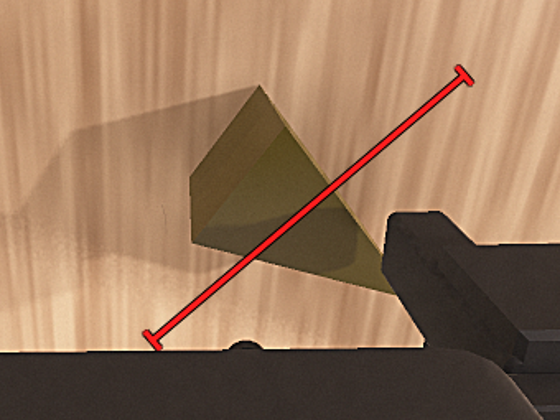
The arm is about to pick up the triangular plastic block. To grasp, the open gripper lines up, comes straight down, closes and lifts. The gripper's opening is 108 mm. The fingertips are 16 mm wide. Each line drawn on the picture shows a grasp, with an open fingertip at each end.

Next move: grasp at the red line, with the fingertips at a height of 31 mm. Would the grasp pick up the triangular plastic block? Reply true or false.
true
